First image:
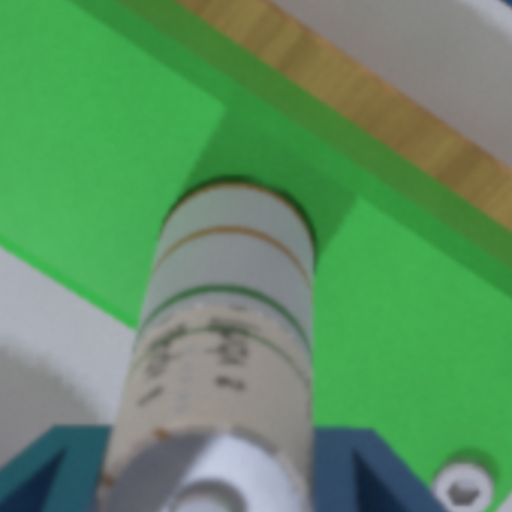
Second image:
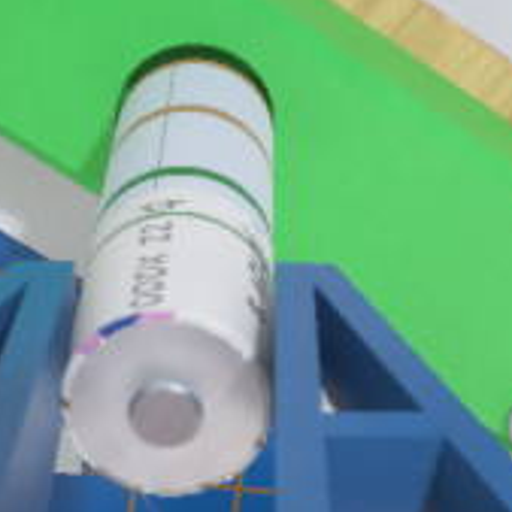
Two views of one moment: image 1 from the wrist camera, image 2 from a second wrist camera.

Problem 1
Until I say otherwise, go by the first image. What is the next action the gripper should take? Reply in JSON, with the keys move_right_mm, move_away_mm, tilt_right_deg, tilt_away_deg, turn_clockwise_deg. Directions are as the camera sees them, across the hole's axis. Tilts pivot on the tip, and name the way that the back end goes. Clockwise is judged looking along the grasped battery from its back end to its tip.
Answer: {"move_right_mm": 0.2, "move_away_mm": 0.3, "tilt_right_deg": 0, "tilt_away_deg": 0, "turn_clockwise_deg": 0}
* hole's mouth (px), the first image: [238, 251]
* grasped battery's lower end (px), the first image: [235, 256]
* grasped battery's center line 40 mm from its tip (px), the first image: [212, 452]
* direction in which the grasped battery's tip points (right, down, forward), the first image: [0.01, -0.43, 0.90]
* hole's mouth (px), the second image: [194, 119]
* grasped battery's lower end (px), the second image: [195, 131]
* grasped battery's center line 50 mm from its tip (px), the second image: [166, 408]
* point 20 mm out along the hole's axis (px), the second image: [185, 207]
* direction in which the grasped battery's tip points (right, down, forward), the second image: [0.00, -0.43, 0.90]
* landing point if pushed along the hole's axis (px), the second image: [196, 122]
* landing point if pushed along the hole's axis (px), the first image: [236, 248]
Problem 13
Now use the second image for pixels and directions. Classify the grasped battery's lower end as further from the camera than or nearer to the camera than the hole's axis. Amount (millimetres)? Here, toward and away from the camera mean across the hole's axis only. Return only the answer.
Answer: further, 0.3 mm
